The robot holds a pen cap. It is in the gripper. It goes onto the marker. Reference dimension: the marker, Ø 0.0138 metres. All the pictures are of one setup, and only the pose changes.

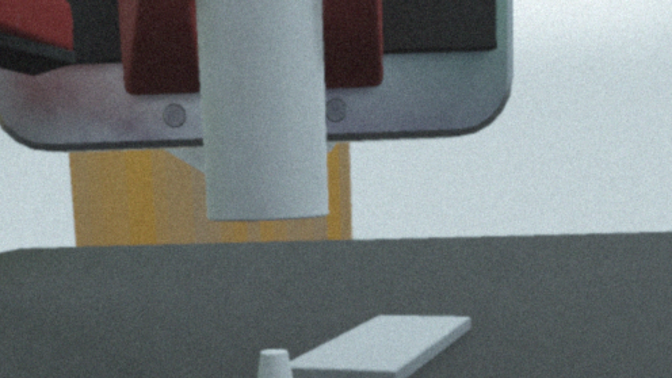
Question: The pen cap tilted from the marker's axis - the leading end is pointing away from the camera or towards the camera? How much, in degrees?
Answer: 0.0°
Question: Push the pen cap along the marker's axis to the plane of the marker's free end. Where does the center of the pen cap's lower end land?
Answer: x=273, y=351
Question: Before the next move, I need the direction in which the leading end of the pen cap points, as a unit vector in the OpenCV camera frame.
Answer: [0.04, 0.98, 0.19]

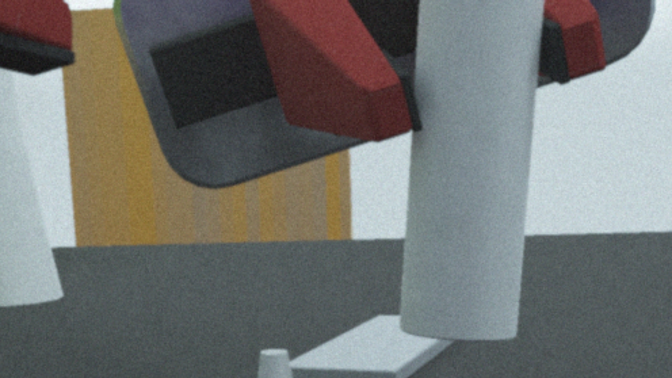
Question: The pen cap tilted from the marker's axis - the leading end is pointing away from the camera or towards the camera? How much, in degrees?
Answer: Towards, 1.1°
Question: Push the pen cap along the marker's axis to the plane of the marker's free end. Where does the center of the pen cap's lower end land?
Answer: x=457, y=341
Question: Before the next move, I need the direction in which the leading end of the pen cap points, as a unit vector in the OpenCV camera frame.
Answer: [-0.05, 0.98, 0.18]

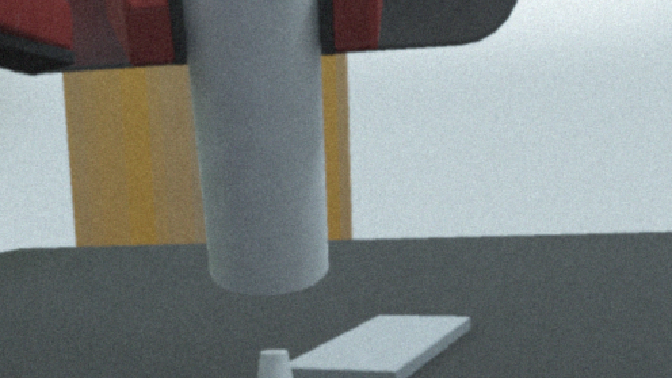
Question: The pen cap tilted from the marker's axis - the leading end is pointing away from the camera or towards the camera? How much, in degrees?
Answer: Away, 21.0°
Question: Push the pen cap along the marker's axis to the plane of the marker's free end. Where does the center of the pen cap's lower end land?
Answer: x=272, y=349
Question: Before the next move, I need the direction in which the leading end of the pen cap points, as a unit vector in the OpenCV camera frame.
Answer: [0.05, 0.85, 0.53]

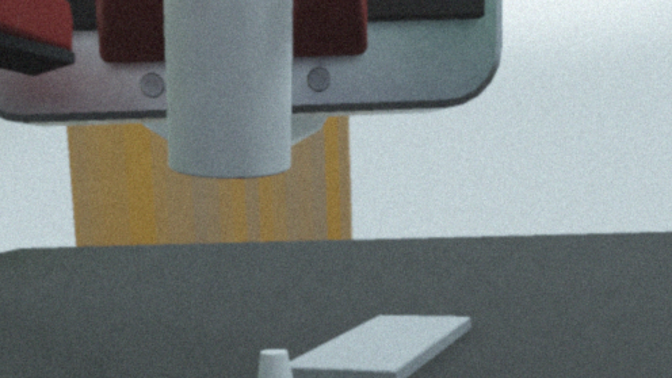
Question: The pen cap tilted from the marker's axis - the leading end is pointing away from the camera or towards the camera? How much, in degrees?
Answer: Away, 10.9°
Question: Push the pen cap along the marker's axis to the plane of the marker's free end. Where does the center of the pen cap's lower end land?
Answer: x=239, y=351
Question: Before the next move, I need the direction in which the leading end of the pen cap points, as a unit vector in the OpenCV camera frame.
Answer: [-0.02, 0.93, 0.37]

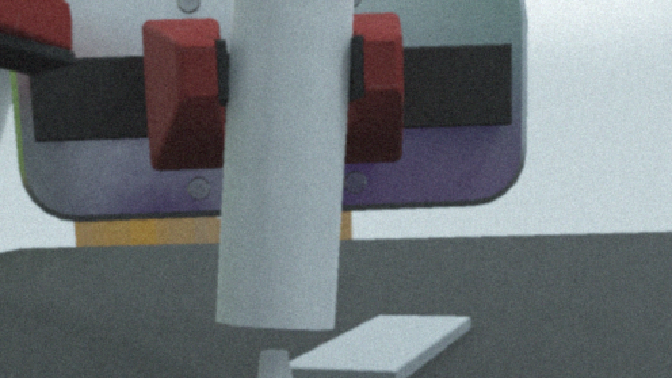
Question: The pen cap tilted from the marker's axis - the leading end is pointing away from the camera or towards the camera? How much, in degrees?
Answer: Towards, 5.4°
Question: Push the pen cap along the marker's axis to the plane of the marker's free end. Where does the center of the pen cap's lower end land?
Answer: x=276, y=351
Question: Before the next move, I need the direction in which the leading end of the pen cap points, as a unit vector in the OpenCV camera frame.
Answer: [-0.06, 0.99, 0.10]
